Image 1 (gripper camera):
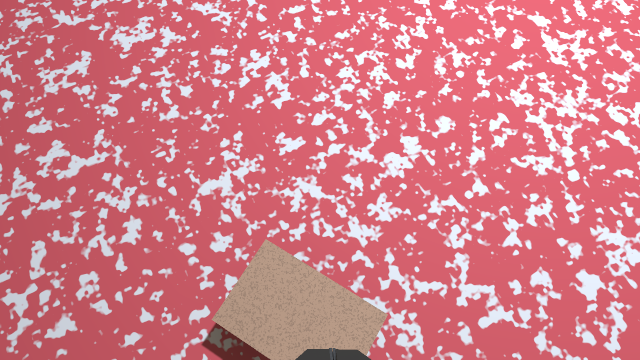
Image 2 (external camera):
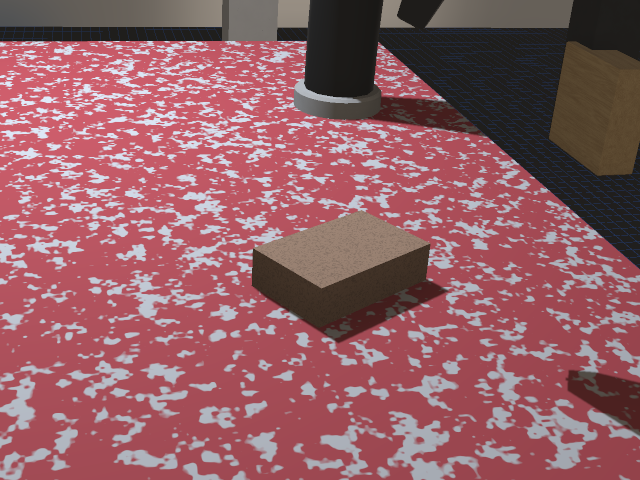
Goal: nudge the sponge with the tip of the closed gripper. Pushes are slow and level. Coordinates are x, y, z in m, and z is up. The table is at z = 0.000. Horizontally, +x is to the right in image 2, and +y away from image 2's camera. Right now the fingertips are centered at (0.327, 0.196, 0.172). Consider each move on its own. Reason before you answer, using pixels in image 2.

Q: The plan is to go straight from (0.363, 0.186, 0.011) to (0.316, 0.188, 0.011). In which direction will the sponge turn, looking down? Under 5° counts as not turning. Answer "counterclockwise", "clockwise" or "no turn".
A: Center of mass: (341, 264)
Path: (442, 275) to (370, 270)
Looking along the push, its line passes 0.001 m left of the center of mass.
The fingertip meets that side 45° from head-on, so it slides along it, and the force ends up right of the center of mass.
That turns it counterclockwise.
Answer: counterclockwise

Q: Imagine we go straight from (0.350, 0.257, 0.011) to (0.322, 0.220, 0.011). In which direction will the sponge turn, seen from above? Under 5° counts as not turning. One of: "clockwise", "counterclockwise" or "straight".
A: Center of mass: (341, 264)
Path: (411, 227) to (376, 248)
Looking along the push, its line passes 0.001 m left of the center of mass.
That leaves almost no lever to turn it.
Answer: straight

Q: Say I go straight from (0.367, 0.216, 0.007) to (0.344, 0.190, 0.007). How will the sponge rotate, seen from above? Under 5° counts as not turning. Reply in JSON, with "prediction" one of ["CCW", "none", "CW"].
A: Center of mass: (341, 264)
Path: (441, 260) to (412, 277)
Looking along the push, its line passes 0.035 m left of the center of mass.
Pushing on the left turns it clockwise.
Answer: {"prediction": "CW"}

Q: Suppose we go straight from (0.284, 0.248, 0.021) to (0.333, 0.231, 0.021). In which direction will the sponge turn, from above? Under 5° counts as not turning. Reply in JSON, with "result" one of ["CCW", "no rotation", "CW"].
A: Center of mass: (341, 264)
Path: (322, 215) to (393, 230)
Looking along the push, its line passes 0.051 m left of the center of mass.
Pushing on the left turns it clockwise.
Answer: {"result": "CW"}

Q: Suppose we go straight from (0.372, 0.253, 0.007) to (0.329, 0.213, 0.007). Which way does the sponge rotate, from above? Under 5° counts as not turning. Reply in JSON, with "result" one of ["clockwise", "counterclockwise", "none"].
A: Center of mass: (341, 264)
Path: (442, 236) to (387, 258)
Looking along the push, its line passes 0.004 m left of the center of mass.
That leaves almost no lever to turn it.
Answer: {"result": "none"}
